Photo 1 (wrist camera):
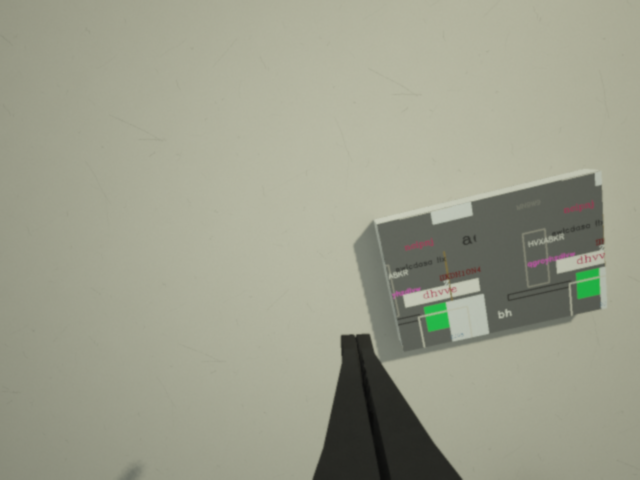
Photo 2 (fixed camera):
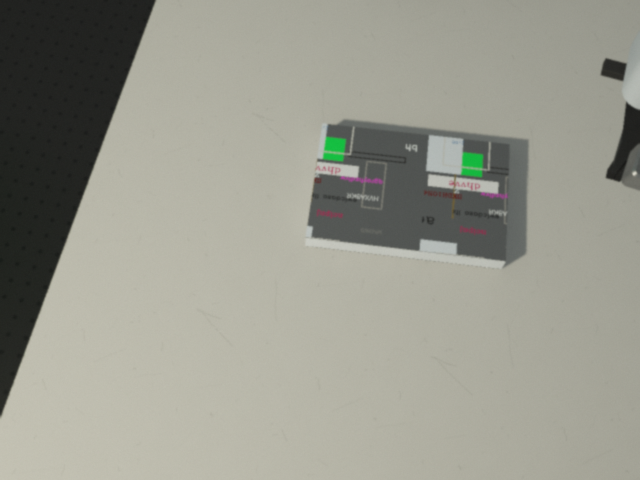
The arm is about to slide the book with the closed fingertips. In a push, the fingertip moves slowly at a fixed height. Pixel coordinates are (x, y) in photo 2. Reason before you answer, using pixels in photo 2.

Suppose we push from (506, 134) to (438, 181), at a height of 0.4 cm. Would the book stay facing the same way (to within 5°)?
Center of mass: (409, 194)
Looking along the push, its line passes 0.4 cm left of the center of mass.
The fingertip meets that side 46° from head-on, so it slides along it, and the force ends up left of the center of mass.
That turns it clockwise.
Answer: No
